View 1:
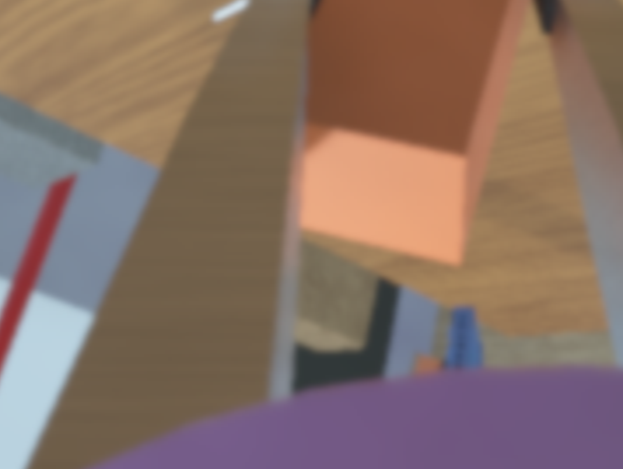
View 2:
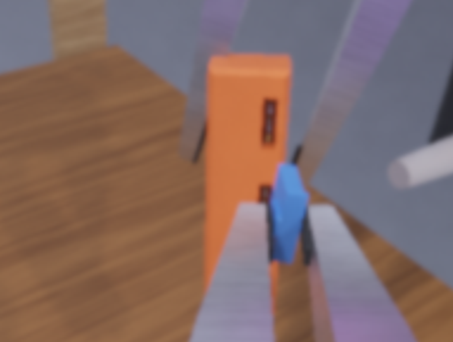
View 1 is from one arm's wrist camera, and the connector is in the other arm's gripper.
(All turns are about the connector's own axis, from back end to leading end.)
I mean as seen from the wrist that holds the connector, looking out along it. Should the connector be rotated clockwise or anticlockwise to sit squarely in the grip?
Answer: anticlockwise
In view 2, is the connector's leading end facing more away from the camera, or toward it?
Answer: away
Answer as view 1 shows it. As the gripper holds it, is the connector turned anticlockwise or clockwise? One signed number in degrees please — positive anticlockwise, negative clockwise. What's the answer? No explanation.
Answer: +8
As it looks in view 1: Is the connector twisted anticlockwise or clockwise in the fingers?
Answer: anticlockwise
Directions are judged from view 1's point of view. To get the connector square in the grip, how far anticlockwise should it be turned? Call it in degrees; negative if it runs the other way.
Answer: -8
